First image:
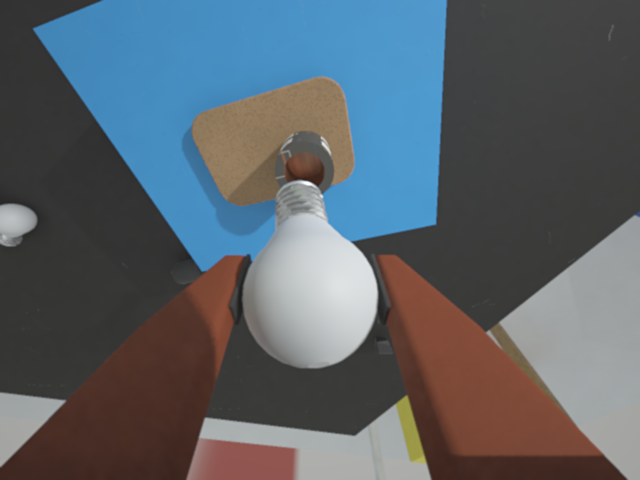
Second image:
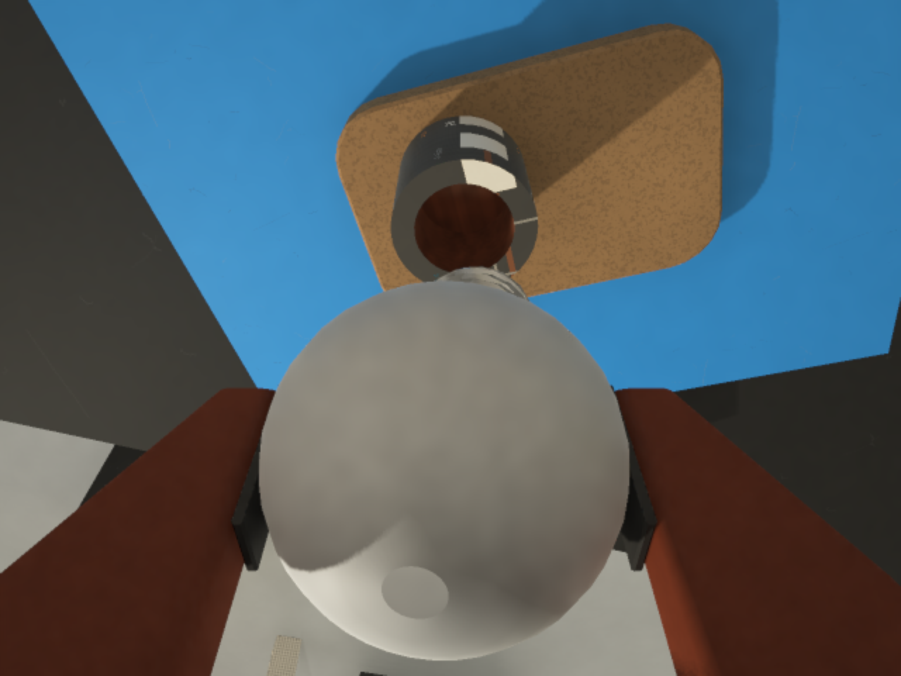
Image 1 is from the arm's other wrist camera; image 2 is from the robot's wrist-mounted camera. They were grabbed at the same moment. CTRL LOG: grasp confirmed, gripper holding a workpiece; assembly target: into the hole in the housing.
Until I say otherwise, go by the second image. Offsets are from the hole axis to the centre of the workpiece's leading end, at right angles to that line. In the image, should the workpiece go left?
Yes
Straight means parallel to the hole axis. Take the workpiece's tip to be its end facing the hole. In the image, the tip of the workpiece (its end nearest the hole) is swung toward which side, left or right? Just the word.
right
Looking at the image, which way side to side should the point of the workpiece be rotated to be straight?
Left
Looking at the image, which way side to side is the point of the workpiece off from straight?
Right
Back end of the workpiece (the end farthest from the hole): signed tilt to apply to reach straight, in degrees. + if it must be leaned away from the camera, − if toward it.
15°
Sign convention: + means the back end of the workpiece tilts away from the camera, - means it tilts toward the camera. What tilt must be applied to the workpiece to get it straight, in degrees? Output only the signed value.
+15
